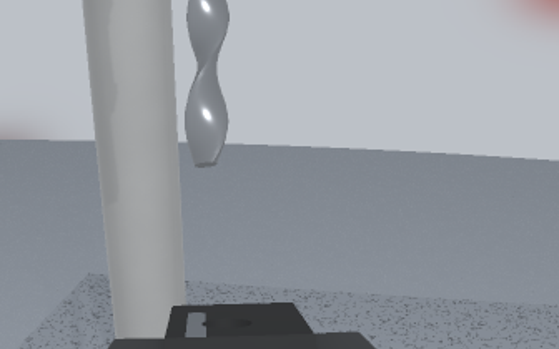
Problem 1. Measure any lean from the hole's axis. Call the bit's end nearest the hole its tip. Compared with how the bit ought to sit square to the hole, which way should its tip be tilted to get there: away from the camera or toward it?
Away from the camera

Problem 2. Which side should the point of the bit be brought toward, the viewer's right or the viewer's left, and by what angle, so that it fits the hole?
The viewer's right, 2°

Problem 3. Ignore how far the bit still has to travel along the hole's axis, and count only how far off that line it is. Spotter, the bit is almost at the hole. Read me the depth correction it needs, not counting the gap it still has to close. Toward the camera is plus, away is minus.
+5.7 mm

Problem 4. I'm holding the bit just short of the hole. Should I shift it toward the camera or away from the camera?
I should shift it toward the camera.

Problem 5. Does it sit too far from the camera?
Yes.

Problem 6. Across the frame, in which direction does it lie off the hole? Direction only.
left

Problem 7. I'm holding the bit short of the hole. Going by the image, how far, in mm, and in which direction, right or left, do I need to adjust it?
2.8 mm, right
